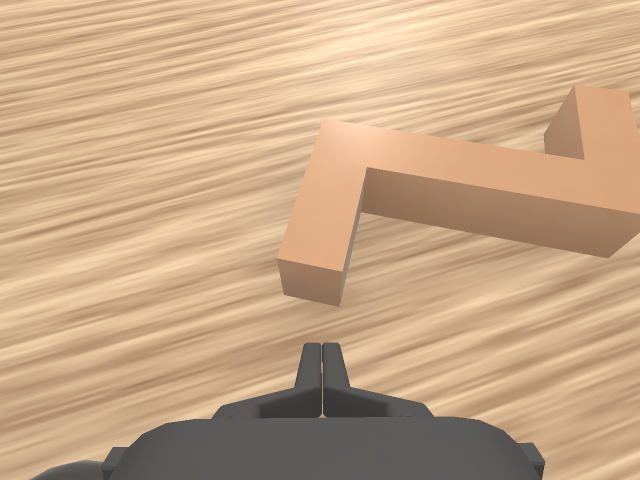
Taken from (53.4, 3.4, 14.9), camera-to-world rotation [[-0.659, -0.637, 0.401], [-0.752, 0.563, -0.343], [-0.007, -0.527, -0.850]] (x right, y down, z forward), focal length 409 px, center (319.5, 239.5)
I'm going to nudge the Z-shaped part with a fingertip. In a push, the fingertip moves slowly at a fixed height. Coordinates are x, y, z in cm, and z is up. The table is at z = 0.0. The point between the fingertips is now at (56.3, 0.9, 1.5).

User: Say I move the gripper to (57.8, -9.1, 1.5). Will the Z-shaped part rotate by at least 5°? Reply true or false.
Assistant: false
